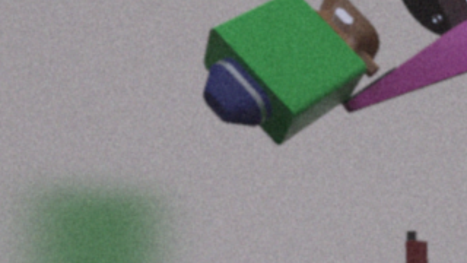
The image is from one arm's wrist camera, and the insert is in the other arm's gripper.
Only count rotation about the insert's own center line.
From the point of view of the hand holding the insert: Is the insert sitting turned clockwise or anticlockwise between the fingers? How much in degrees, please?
clockwise, 20 degrees
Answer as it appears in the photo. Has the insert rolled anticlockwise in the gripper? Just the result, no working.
yes
